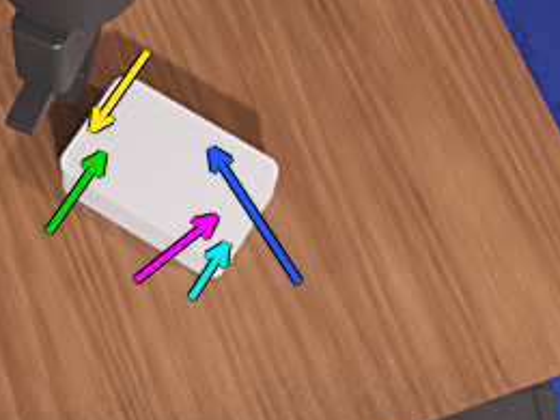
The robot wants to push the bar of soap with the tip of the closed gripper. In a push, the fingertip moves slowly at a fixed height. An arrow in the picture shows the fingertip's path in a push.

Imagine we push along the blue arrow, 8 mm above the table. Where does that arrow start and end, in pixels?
From (298, 281) to (212, 150)

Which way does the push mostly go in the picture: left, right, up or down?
up

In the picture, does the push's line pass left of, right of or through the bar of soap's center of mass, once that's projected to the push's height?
Right of it

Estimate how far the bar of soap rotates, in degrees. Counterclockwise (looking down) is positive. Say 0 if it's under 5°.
23
